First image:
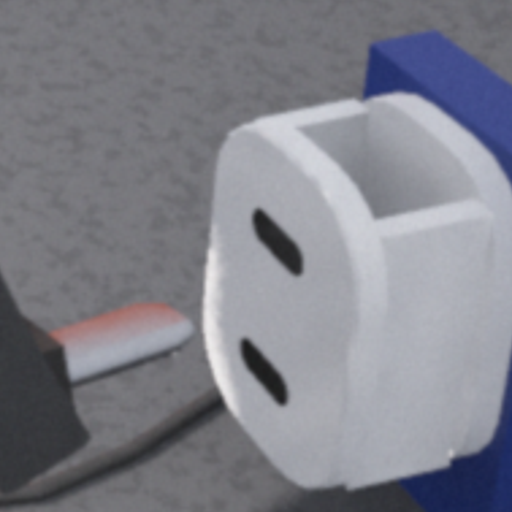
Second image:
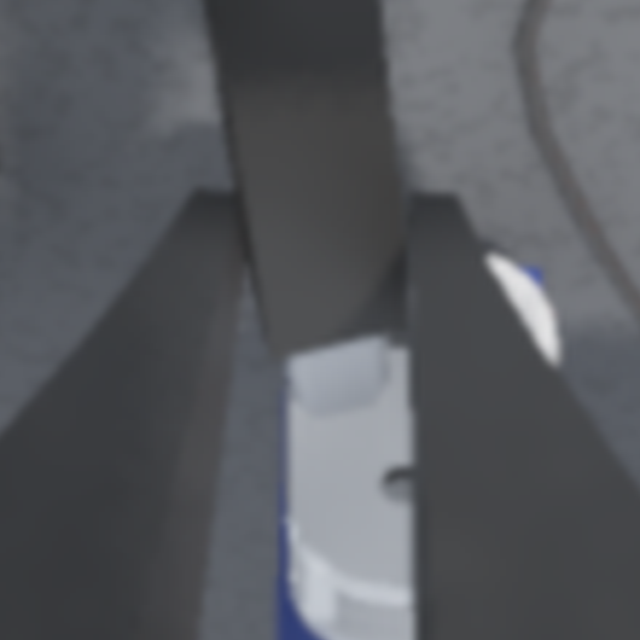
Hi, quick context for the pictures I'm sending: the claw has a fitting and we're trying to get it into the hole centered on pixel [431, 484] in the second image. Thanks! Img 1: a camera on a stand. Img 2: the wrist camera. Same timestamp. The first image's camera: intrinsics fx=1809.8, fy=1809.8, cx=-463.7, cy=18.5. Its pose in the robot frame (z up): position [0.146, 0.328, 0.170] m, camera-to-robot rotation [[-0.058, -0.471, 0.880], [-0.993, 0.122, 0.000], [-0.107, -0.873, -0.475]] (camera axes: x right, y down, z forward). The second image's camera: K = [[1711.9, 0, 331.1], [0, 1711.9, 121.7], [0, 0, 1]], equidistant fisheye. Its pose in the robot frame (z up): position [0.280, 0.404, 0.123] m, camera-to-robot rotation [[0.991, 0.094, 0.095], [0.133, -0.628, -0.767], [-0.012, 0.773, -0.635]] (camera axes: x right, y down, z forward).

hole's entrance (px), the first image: (277, 241)
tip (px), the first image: (177, 321)
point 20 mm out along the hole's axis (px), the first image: (112, 277)
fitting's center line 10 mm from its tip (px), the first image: (94, 348)
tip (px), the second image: (343, 401)
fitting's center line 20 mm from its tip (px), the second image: (326, 273)
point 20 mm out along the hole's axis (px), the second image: (440, 387)
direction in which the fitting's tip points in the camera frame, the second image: [0.08, 0.68, 0.73]
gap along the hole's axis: 17 mm
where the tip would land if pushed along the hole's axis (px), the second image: (343, 483)
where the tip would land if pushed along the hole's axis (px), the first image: (323, 288)
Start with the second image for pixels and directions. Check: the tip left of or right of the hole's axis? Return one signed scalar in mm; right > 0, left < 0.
-9
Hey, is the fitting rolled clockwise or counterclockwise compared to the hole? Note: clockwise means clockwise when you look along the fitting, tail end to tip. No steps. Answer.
counterclockwise
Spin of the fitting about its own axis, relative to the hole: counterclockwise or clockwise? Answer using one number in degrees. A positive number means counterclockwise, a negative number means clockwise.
14.7
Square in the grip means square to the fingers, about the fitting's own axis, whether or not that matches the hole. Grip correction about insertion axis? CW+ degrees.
+15.4°
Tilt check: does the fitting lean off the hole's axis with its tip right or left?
right
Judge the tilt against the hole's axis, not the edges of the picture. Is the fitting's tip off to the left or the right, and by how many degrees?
The right, 4.5°
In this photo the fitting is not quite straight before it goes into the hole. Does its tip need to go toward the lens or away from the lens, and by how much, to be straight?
Away from the lens, 3.4°
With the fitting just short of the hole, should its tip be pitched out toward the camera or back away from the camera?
Back away from the camera
